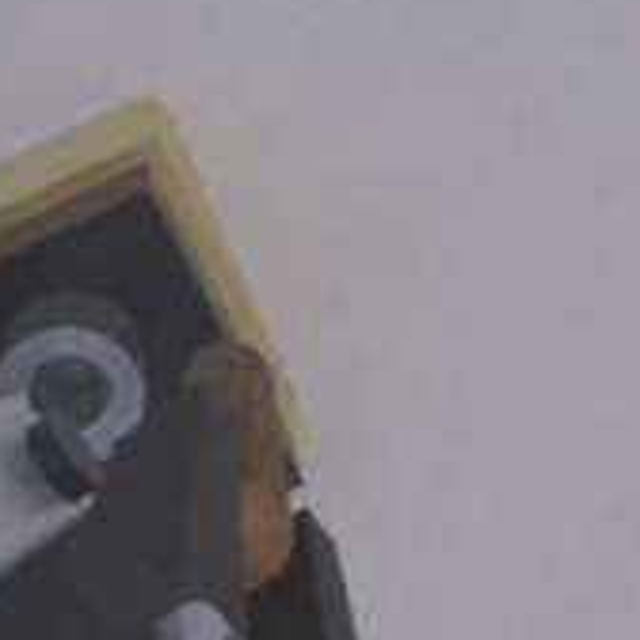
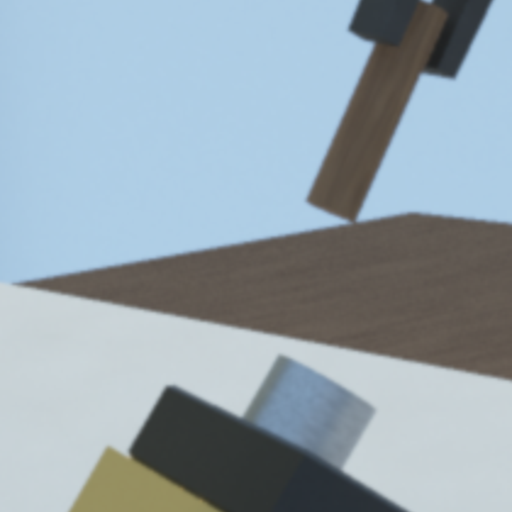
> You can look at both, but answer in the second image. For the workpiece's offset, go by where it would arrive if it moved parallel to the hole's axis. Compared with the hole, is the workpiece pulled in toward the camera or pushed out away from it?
Pushed out
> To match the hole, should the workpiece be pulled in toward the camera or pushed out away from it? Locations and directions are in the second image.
Pulled in
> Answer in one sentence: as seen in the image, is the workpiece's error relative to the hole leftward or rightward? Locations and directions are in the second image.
Its error is leftward.
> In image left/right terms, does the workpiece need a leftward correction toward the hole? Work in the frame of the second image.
No
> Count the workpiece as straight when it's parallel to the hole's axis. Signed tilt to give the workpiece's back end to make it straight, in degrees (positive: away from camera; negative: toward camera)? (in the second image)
+3°
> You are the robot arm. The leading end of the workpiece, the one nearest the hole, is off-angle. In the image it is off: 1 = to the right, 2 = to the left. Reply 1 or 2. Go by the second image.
1
